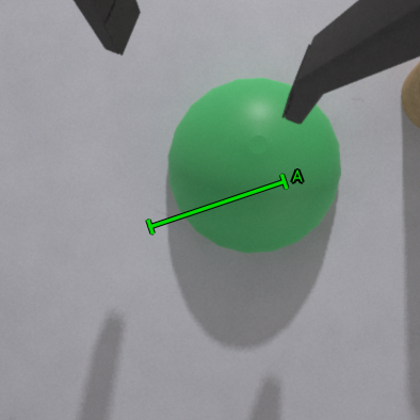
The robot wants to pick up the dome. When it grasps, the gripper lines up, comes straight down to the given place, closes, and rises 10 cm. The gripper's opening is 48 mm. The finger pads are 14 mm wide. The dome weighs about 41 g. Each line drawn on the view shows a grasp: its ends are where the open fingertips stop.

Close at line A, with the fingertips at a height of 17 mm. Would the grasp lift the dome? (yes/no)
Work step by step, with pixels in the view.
Open fingertips: [150, 226] and [284, 181]
Way in: a finger hits the dome at [282, 153].
Answer: no
